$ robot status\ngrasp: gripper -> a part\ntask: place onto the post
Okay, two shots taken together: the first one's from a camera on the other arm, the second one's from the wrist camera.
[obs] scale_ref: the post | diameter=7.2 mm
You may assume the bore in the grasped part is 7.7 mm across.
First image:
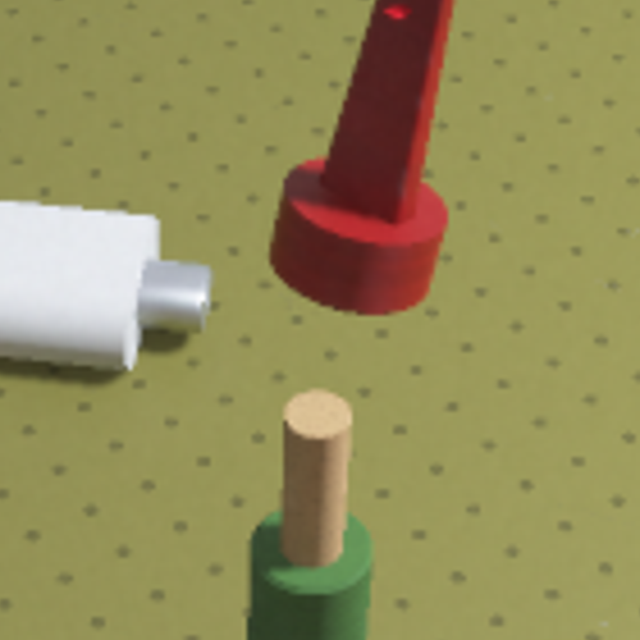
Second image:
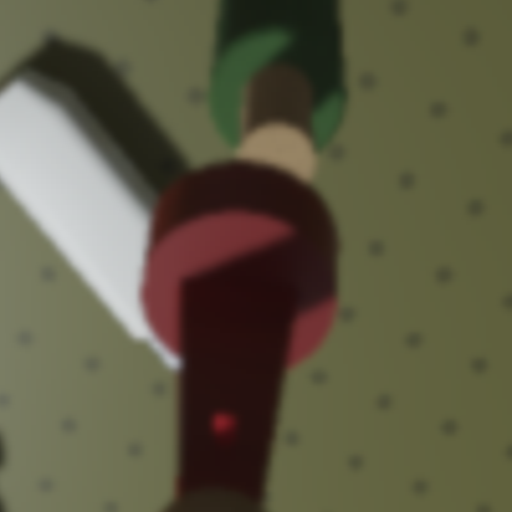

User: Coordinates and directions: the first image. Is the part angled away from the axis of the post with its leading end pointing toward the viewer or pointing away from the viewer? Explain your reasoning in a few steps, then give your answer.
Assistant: Leading end at (348,271)
20 mm back along its center line: (392,93)
If it were straight, that would be at (358,110)
The difference has a component of 23.9 px away from the viewer
At about 6.47 px/mm, that's 23.9 / 6.47 = 3.7 mm
Its back end leans asin(3.7 / 20) = 11° that way, so its leading end points toward the viewer
=> Toward
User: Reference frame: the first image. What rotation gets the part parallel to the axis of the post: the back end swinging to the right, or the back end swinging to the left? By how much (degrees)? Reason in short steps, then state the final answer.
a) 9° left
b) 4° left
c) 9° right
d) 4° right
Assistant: Leading end at (348,271)
20 mm back along its center line: (392,93)
If it were straight, that would be at (358,110)
The difference has a component of 34.0 px to the right
At about 10.56 px/mm, that's 34.0 / 10.56 = 3.2 mm
Its back end leans asin(3.2 / 20) = 9° that way, so its leading end points to the left
=> a
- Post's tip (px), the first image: (318,414)
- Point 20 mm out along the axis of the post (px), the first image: (325,273)
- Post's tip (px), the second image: (276,163)
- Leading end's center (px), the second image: (242,242)
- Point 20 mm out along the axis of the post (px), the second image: (275,235)
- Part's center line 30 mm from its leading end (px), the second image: (222,464)
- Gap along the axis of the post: 21.8 mm
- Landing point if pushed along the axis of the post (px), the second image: (247,164)
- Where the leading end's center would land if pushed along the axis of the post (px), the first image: (339,424)
